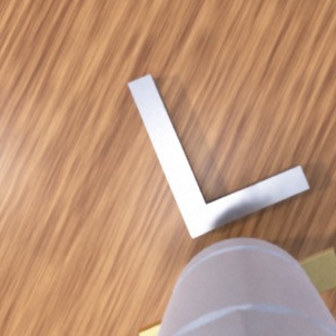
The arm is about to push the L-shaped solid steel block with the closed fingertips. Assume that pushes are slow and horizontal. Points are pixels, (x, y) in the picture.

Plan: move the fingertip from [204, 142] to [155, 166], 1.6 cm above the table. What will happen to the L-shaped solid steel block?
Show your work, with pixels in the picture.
In the picture, it goes mostly left.
The center of mass is at [204, 170].
The push's line passes above the center of mass.
Pushing left, above the center of mass, turns it counterclockwise.
Answer: It slides, and turns counterclockwise by about 20° (seen from above).
